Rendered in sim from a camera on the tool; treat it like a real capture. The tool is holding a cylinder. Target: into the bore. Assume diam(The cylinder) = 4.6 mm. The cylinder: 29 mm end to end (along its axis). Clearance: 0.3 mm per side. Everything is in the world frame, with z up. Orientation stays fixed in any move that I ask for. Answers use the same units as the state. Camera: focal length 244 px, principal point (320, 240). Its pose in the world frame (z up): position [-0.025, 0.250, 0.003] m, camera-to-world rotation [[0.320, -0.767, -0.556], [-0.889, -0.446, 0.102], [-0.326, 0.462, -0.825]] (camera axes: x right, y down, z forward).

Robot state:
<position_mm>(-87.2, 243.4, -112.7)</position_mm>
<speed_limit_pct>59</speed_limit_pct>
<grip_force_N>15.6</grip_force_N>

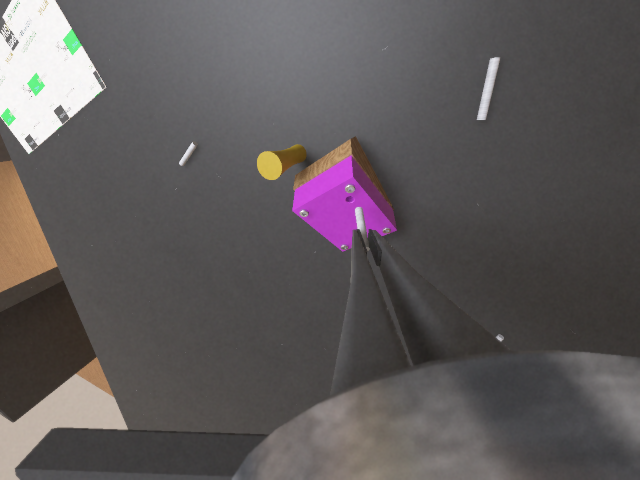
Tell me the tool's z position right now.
-112.7 mm
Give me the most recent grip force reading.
15.6 N
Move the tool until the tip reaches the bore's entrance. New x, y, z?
(-87.4, 251.1, -121.0)
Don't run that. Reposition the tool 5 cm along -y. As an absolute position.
(-87.2, 193.4, -112.7)
